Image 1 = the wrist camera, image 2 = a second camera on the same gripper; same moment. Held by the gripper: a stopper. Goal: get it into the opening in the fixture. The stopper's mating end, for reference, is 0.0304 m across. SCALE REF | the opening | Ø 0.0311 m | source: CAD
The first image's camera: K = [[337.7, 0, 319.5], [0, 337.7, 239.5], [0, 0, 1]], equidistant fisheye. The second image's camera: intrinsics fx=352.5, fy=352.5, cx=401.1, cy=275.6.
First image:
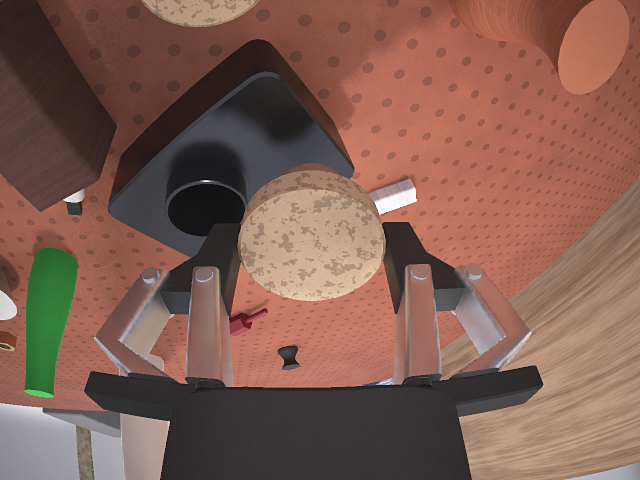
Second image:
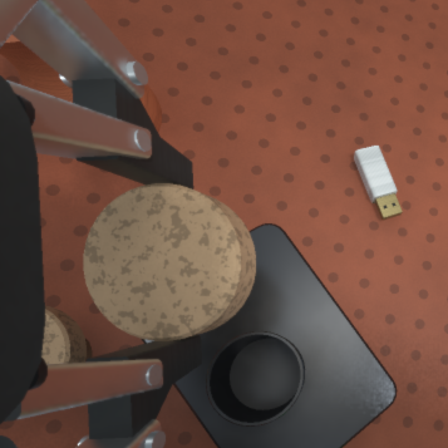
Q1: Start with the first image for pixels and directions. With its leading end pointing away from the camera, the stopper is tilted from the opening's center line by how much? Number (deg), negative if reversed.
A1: 14
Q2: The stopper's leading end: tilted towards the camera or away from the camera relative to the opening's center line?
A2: Away
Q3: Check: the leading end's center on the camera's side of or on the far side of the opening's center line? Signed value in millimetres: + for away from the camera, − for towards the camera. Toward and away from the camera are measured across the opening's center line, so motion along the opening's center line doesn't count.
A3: -11.3
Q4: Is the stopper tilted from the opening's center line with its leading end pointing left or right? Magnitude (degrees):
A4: Right, 12°
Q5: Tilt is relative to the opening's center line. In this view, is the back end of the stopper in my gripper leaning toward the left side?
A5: Yes
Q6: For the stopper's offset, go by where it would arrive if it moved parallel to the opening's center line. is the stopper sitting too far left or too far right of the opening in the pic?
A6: too far right
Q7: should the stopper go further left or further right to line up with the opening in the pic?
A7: further left
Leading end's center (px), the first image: (311, 194)
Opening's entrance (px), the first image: (206, 212)
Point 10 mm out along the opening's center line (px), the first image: (206, 232)
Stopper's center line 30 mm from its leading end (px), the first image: (311, 250)
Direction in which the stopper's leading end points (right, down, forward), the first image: [-0.03, -0.65, 0.76]
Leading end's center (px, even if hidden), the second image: (221, 265)
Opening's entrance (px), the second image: (256, 377)
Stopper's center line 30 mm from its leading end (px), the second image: (164, 262)
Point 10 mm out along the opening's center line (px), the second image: (251, 379)
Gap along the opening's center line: 9.0 mm
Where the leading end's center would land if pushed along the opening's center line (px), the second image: (227, 271)
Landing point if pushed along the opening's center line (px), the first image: (306, 177)
